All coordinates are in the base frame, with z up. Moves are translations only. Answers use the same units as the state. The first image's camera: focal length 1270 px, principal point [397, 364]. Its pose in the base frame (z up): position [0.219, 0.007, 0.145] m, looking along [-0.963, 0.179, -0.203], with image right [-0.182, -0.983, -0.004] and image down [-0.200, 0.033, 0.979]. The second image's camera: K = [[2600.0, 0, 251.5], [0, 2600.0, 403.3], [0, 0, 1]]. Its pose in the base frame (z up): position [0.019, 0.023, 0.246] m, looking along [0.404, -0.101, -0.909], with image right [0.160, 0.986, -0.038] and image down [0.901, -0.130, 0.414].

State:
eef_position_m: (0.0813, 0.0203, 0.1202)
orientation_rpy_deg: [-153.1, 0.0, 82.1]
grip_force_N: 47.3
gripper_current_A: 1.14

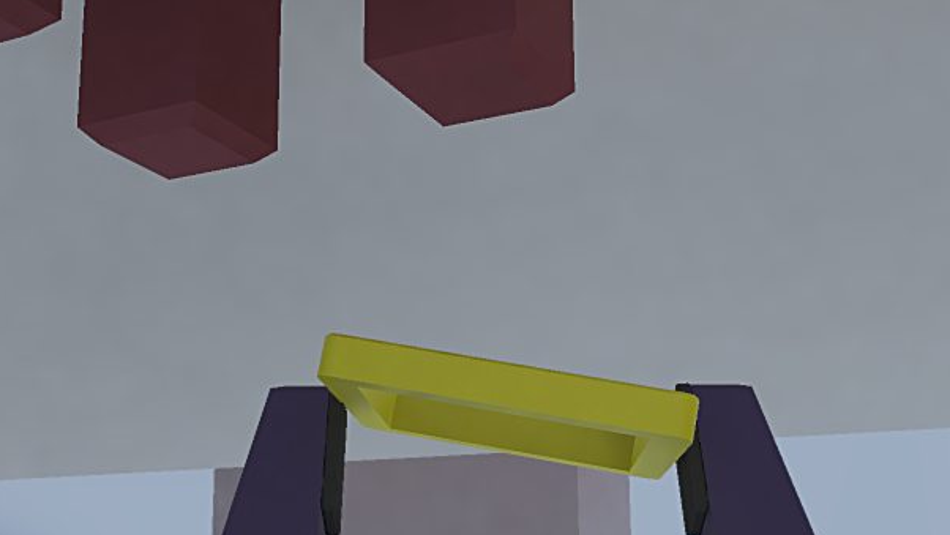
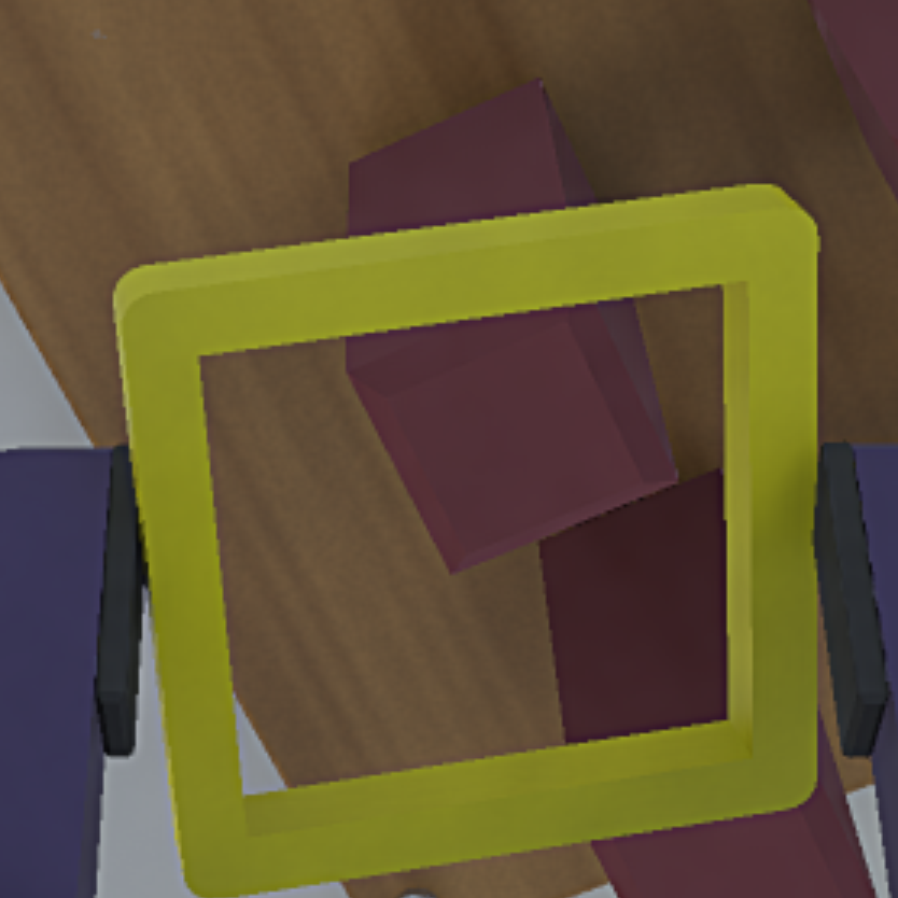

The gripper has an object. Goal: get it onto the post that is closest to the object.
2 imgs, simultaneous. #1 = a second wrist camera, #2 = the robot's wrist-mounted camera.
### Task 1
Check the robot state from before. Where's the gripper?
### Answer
(0.0813, 0.0203, 0.1202)
